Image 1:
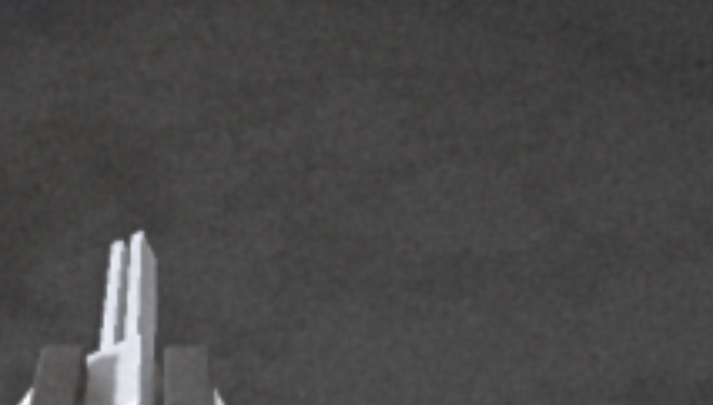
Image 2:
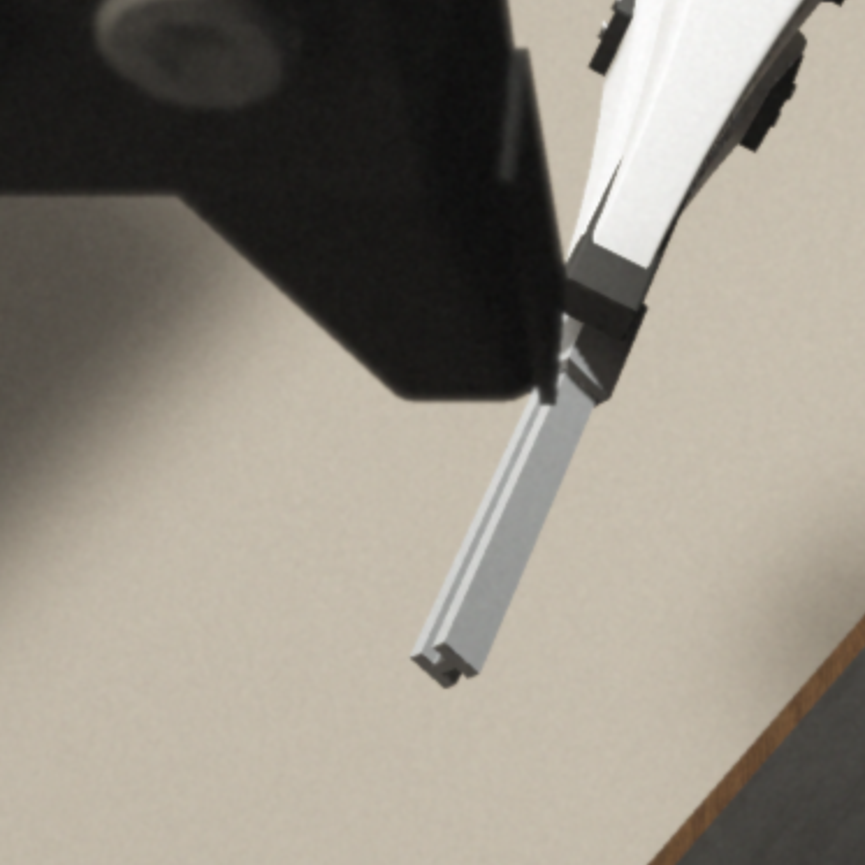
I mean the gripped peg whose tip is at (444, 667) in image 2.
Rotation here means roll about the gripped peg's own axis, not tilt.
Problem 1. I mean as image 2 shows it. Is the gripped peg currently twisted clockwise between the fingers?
yes

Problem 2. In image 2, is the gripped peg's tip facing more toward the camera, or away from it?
toward

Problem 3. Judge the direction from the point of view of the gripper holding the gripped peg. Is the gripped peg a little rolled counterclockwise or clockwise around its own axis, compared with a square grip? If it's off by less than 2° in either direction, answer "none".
counterclockwise

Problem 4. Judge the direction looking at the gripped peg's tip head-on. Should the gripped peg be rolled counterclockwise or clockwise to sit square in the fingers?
counterclockwise

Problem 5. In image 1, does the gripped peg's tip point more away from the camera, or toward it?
away
